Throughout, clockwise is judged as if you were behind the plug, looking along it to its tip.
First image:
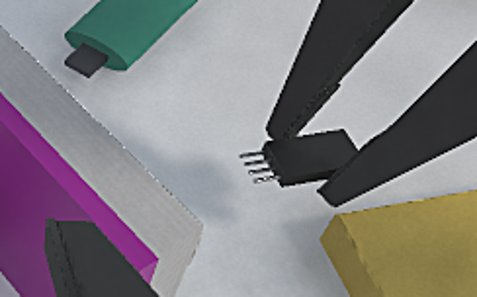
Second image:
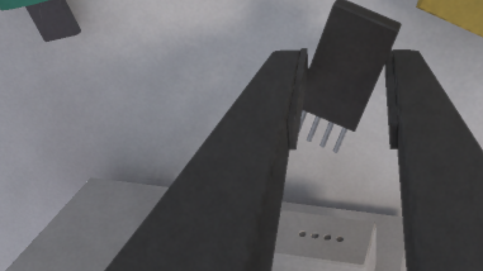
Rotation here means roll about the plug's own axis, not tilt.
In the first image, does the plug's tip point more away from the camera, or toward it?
toward
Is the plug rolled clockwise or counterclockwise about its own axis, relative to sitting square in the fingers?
clockwise
